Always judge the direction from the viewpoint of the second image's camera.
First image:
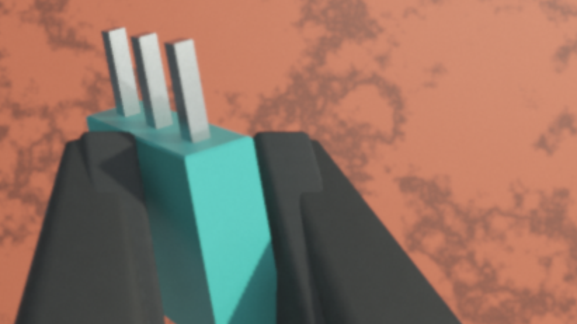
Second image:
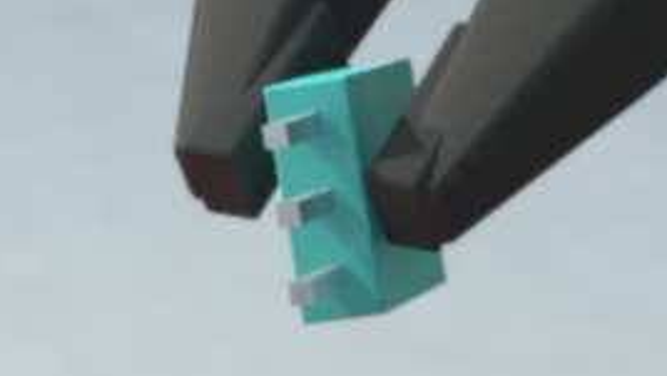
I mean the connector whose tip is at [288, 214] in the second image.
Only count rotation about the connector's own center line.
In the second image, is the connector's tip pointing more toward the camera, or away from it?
Toward
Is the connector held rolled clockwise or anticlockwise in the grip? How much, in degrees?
Anticlockwise, 15 degrees
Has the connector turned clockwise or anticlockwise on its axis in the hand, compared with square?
Anticlockwise
